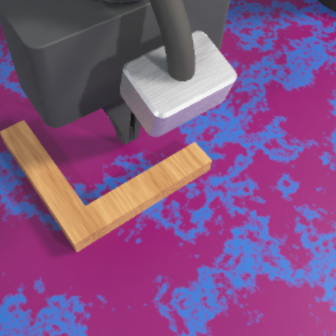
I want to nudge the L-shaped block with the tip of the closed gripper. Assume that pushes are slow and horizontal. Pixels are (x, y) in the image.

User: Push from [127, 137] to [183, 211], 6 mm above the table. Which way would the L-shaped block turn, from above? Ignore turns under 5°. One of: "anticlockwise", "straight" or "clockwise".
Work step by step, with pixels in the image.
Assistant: In the image, it goes mostly down.
The center of mass is at [95, 184].
The push's line passes right of the center of mass.
Pushing down, right of the center of mass, turns it clockwise.
Answer: clockwise
